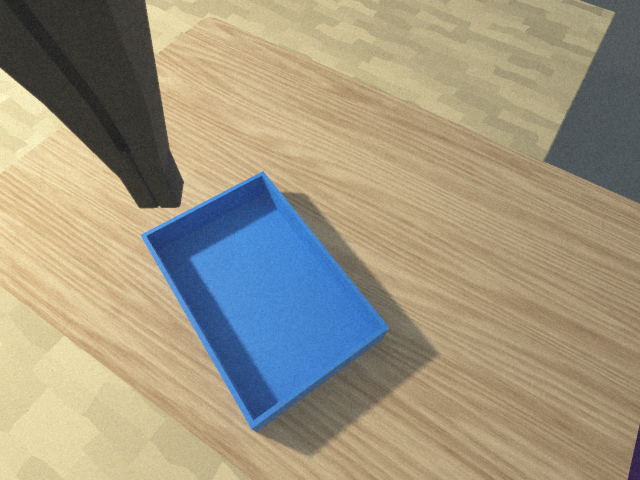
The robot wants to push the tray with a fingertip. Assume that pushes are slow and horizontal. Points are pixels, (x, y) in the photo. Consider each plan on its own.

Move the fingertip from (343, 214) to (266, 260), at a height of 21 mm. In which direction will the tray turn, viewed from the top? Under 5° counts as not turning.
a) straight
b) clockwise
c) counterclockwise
c

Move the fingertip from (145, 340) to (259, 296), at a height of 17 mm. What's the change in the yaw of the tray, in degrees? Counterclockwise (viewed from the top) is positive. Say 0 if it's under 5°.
7

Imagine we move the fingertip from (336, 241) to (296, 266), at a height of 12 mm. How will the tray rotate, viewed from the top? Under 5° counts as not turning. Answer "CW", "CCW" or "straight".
straight

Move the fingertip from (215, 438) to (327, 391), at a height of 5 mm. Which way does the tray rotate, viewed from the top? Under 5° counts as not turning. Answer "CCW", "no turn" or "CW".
CCW

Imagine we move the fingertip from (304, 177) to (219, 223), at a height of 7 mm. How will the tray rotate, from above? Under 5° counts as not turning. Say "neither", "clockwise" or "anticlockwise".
anticlockwise

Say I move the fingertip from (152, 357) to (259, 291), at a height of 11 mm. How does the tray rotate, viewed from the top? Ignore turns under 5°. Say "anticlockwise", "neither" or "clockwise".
neither
